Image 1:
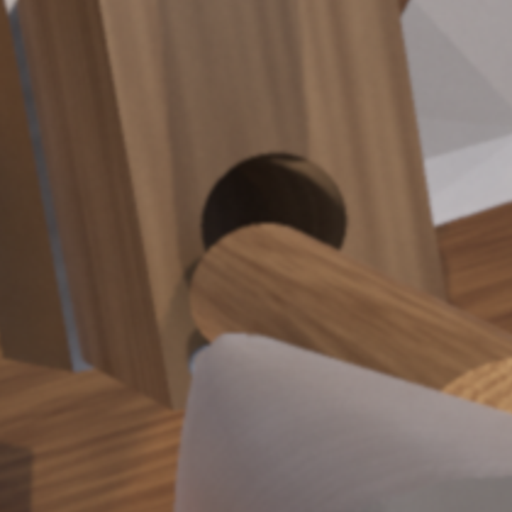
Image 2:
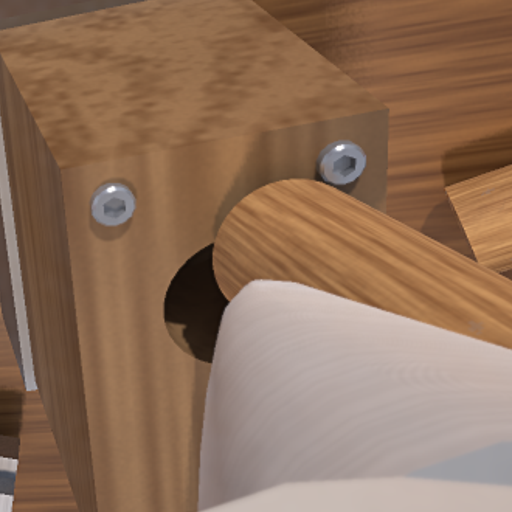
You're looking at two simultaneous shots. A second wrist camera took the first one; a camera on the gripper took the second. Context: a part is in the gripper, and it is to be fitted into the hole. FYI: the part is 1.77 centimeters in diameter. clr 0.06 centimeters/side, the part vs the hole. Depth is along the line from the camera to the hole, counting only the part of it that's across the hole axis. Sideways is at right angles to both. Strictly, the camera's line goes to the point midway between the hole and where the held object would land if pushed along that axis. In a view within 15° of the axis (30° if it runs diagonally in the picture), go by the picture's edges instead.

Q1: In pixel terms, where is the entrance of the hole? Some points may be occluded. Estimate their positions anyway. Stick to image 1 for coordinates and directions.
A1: (273, 224)

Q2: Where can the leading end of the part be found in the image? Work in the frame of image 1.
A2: (259, 291)

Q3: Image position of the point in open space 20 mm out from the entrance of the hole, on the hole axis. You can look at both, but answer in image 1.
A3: (344, 223)

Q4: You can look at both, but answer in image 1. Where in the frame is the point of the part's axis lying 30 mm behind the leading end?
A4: (373, 366)

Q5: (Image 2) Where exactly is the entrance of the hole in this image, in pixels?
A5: (241, 301)

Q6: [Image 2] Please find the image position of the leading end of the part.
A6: (289, 252)

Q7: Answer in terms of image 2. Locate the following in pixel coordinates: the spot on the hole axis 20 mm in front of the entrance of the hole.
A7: (303, 392)

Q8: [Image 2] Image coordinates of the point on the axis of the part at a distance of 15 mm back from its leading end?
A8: (344, 290)

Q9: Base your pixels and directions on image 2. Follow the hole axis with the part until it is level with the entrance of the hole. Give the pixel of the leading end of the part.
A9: (278, 238)

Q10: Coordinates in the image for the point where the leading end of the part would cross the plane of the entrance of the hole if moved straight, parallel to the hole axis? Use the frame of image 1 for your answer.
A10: (248, 289)

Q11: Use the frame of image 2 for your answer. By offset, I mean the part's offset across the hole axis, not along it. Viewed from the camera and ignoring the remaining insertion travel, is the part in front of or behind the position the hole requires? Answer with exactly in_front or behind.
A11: in_front

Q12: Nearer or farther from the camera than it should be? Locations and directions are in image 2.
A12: nearer

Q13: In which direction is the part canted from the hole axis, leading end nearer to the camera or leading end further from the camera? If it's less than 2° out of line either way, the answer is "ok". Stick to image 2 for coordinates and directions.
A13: Further

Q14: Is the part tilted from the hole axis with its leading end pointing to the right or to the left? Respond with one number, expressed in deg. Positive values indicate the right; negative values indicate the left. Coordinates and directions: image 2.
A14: -7

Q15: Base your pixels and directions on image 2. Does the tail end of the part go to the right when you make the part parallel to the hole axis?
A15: No
